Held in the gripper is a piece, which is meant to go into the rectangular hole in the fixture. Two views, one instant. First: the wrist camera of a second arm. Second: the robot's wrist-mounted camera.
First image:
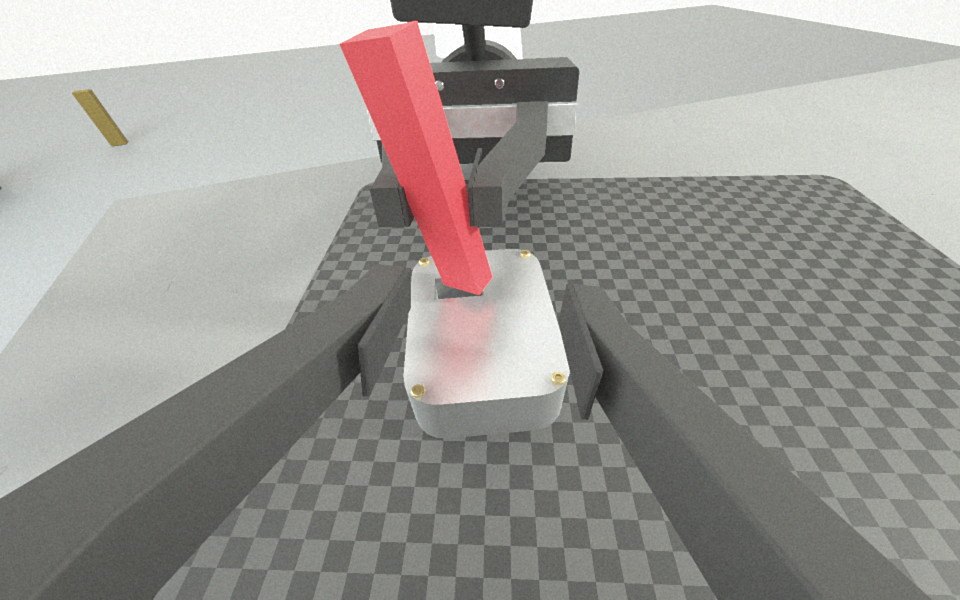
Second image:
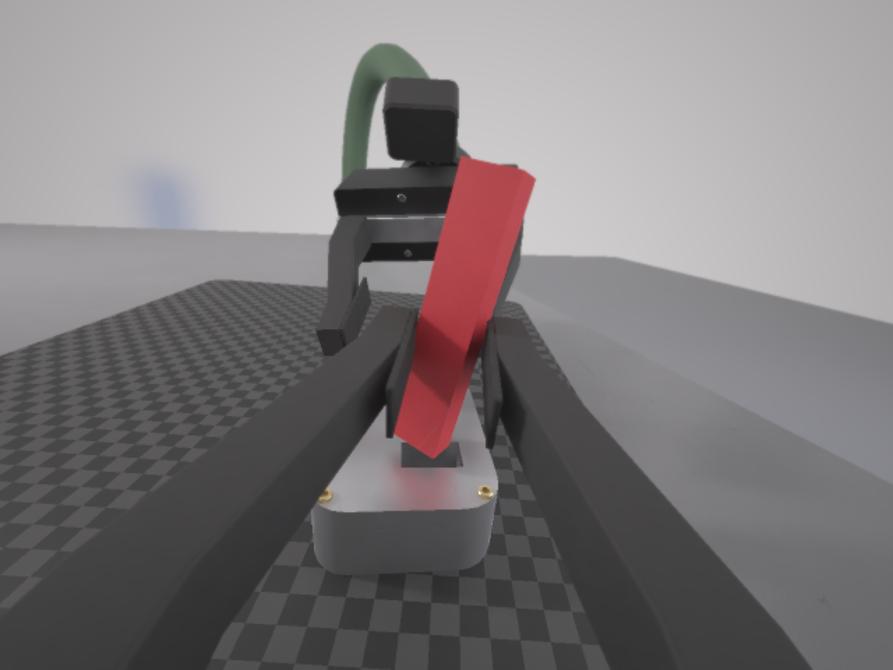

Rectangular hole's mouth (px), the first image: (458, 286)
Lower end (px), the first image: (467, 280)
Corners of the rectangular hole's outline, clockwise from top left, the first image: (434, 278), (481, 274), (483, 295), (434, 299)
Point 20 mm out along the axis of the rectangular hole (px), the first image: (454, 250)
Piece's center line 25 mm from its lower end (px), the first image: (450, 233)
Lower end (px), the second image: (419, 438)
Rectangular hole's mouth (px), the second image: (431, 454)
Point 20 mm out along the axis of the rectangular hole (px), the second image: (434, 404)
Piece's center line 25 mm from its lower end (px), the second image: (438, 375)
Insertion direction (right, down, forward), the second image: [-0.07, 0.93, 0.36]
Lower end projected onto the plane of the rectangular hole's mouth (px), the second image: (418, 450)
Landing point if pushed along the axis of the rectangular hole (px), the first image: (468, 289)
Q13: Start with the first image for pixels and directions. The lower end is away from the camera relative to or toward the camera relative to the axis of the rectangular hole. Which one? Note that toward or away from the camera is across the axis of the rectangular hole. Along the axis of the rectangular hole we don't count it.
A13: Toward
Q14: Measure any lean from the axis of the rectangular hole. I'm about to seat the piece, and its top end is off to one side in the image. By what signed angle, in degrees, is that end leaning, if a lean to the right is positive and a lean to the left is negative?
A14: -11°
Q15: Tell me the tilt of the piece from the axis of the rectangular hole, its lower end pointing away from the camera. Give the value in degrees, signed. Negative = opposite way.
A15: 1
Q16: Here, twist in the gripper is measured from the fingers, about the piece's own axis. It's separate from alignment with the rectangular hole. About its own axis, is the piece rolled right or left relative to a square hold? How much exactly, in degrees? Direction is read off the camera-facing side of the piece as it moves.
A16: 28° left
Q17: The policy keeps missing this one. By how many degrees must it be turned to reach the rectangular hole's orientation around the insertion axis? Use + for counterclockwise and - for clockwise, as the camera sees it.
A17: 36°
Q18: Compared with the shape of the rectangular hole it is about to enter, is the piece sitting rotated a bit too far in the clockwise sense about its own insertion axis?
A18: Yes
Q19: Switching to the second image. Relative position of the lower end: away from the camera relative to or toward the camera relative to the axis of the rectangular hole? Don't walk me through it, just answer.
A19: Away
